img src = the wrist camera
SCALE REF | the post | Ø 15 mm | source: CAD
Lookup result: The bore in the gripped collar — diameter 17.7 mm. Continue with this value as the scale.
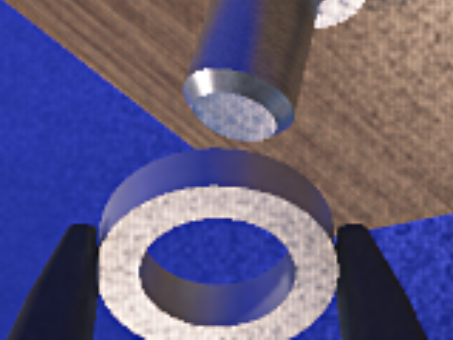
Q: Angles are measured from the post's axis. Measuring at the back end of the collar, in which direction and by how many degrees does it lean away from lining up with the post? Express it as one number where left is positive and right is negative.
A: -12°
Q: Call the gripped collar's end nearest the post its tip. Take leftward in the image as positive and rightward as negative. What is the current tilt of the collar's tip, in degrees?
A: 12°
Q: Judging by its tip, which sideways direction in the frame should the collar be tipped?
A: Right
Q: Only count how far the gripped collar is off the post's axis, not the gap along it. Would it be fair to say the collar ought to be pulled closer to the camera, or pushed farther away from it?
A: pushed
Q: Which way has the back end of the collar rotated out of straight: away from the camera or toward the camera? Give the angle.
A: Toward the camera, 17°
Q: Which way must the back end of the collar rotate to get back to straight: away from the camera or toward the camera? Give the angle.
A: Away from the camera, 17°
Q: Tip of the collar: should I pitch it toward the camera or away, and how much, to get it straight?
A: Toward, 17°
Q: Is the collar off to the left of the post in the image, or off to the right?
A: It's off to the right.
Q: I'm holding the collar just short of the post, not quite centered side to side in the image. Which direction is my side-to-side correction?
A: Leftward.
